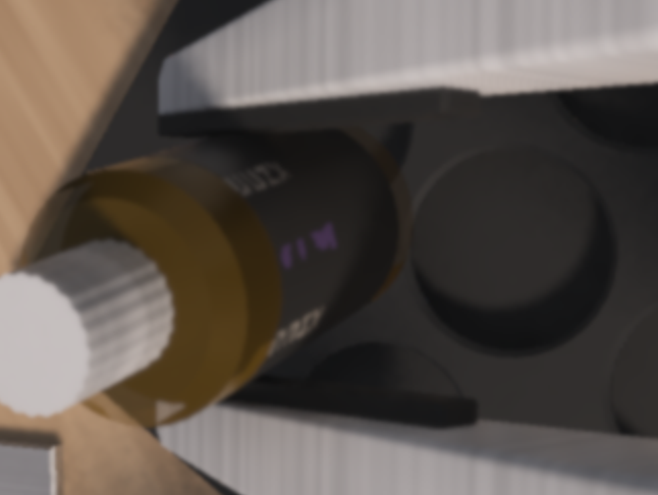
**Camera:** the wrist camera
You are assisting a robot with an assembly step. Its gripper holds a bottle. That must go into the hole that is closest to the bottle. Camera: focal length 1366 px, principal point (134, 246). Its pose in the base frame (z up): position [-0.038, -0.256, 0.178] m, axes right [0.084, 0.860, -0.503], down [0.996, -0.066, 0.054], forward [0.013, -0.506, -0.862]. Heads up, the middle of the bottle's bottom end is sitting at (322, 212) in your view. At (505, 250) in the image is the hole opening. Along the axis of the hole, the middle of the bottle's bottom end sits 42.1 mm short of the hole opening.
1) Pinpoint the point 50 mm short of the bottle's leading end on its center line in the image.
(54, 332)

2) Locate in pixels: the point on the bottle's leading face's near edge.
(399, 200)

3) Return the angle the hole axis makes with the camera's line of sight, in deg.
15.4 degrees

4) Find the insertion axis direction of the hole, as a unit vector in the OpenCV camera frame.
[0.50, -0.05, 0.86]

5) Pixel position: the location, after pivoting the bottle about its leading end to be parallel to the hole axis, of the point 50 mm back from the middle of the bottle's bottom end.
(55, 234)

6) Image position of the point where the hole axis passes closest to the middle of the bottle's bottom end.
(393, 274)

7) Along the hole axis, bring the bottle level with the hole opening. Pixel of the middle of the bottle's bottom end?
(446, 201)

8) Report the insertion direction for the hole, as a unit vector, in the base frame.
[0.00, 0.00, -1.00]

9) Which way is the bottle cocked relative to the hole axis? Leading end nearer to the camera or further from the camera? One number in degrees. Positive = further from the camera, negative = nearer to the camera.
-1.8

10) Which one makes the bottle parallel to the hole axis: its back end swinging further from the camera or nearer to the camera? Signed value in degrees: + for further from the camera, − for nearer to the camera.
-1.8

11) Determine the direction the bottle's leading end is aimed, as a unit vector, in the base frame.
[-0.14, 0.02, -0.99]

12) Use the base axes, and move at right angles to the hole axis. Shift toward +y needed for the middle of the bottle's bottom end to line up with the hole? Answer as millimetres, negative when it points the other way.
7.2

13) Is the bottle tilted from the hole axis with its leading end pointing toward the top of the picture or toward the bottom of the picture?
up

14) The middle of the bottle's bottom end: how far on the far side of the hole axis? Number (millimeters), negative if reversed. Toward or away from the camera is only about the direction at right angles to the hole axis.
6.7

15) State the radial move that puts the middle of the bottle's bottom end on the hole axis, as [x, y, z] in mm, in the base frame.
[6.9, 7.2, 0.0]
